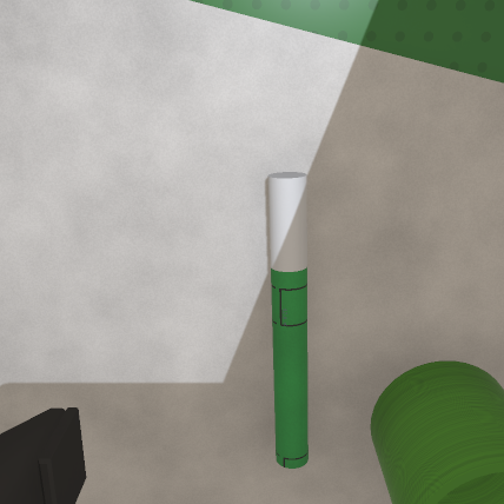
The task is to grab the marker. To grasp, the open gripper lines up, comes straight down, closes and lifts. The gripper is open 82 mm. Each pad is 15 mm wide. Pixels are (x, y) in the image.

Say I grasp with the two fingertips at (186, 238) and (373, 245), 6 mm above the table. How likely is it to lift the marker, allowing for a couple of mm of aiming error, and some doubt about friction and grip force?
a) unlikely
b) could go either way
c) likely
c
